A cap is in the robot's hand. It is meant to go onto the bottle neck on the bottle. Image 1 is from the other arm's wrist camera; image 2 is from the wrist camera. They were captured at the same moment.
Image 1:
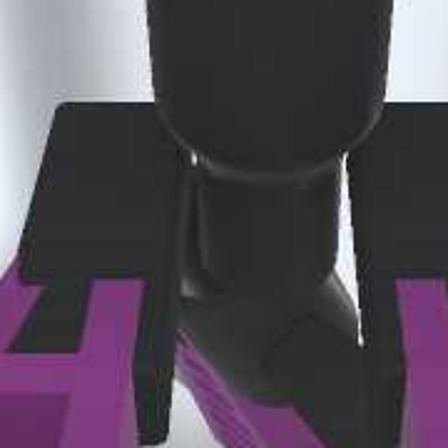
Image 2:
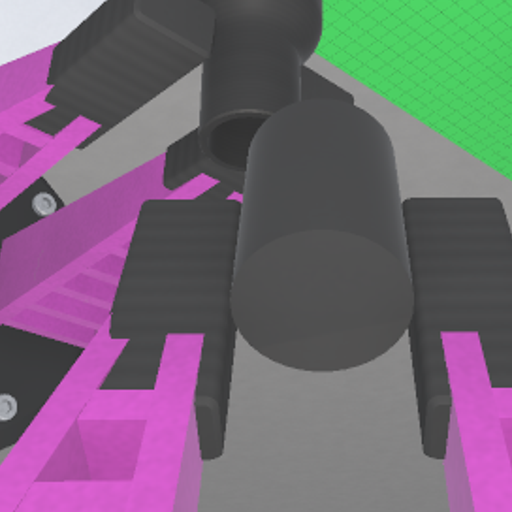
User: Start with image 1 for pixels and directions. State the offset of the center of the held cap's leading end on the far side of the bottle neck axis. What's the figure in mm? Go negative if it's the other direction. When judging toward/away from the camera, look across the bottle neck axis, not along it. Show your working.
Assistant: Image 1: leading end at (209, 232), bottle neck at (269, 252)
Image 2: leading end at (321, 164), bottle neck at (250, 143)
Let g be the gap along the axis, d the offset away from image 1's camera, and s the offset to the right in image 1
s ≈ -5.2 mm
In image 1 it looks -1.8 mm out along the axis: 0.7 g - 0.72 d - 0.03 s = -1.8
In image 2 it looks 7.9 mm across the axis (right is positive): 0.66 d - 0.75 s = 7.9
Solving: g = 3.4 mm, d = 6.1 mm
So: 6.1

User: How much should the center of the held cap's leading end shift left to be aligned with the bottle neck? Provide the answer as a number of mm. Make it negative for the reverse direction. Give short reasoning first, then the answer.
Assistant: Leading end at (209, 232), bottle neck at (269, 252)
Gap along the axis ≈ 3.3 mm
Pushed straight on, it lands at (208, 205)
Its miss has a component of 59.7 px left
Scale that way ≈ 11.4 px/mm
Offset = 59.7 / 11.4 = 5.2 mm
So: -5.2

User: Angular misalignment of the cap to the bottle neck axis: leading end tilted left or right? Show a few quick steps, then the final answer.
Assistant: Leading end at (209, 232)
20 mm back along its center line: (273, 319)
If it were straight, that would be at (216, 370)
The difference has a component of 58.7 px right
At about 9.61 px/mm, that's 58.7 / 9.61 = 6.1 mm
Its back end leans asin(6.1 / 20) = 18° that way, so its leading end points left
So: left

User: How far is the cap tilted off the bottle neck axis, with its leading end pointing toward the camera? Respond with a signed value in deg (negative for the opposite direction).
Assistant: 16
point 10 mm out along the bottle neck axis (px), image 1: (269, 328)
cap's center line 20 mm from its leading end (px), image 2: (322, 274)
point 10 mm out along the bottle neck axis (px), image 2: (249, 218)
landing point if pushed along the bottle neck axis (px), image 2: (320, 139)
